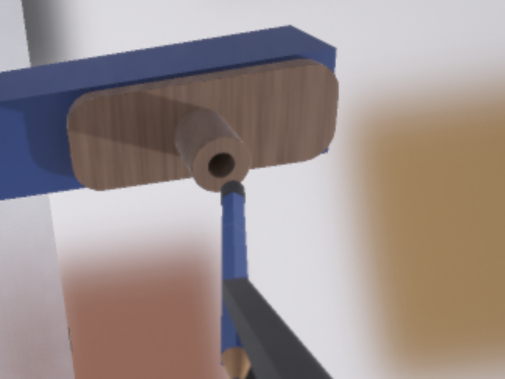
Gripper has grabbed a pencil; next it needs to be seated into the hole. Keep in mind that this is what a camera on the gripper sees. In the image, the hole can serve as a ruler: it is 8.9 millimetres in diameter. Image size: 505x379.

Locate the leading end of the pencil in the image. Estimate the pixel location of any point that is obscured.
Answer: (232, 189)
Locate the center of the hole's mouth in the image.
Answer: (221, 165)
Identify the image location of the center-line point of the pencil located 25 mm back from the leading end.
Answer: (233, 229)
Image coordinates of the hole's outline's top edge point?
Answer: (223, 152)
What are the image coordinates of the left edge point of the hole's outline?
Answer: (208, 165)
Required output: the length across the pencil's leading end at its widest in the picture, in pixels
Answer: 18
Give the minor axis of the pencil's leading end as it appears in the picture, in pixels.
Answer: 15
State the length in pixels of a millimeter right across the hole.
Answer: 3.0
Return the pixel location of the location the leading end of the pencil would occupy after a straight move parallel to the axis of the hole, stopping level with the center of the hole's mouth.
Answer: (221, 173)
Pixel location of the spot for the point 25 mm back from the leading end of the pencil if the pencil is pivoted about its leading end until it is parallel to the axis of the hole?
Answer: (256, 224)
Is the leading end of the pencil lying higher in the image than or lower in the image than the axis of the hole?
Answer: lower
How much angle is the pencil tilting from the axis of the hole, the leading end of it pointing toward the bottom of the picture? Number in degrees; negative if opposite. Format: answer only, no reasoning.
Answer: -4
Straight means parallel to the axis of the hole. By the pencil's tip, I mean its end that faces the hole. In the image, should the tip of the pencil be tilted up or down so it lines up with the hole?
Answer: down
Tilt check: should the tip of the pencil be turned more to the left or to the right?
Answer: left
